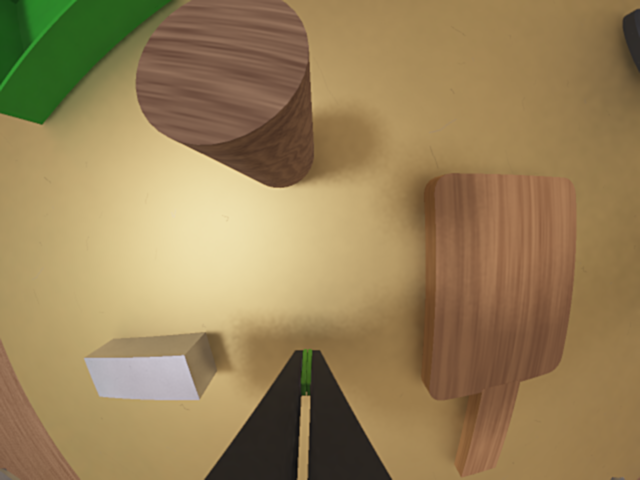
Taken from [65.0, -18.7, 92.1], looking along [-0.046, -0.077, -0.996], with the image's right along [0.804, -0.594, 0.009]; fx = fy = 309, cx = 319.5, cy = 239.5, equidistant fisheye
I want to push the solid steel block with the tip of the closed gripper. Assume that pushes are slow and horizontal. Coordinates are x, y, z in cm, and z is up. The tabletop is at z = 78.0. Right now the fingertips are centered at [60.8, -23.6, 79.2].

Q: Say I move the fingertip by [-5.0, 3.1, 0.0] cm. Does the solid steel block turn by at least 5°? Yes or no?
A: No

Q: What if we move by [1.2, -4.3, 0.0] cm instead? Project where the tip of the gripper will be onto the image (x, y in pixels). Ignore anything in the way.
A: [379, 401]

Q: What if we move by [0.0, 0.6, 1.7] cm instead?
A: [297, 361]
